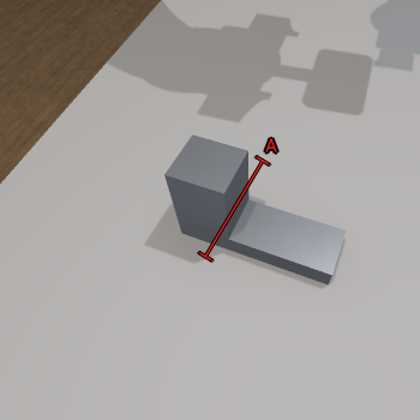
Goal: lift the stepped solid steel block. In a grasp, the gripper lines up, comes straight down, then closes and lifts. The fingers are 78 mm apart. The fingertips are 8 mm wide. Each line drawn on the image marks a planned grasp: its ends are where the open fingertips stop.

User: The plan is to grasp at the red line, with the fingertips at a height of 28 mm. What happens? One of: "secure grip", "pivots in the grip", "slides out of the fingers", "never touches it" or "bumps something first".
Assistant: secure grip
